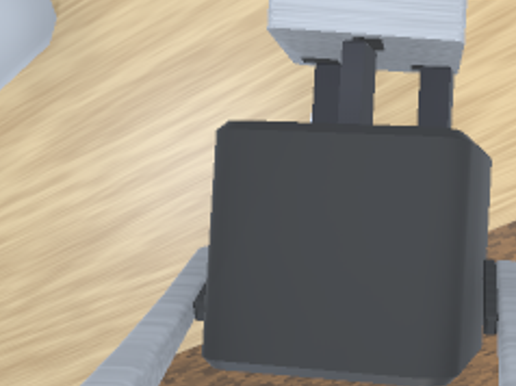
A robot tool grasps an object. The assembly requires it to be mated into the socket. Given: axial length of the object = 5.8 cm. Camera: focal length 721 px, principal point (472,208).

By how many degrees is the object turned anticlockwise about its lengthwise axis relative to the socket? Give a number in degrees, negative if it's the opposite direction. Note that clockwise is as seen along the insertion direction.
12.0
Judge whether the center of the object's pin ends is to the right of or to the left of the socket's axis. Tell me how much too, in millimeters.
0.0 mm
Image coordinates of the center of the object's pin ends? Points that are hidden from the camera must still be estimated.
(371,55)
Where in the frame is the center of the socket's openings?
(371,54)
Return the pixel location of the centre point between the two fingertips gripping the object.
(362,260)
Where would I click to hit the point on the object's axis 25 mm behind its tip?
(364,185)
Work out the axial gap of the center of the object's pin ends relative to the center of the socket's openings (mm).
0.1 mm
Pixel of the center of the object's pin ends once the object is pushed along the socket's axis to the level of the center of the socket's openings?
(372,54)
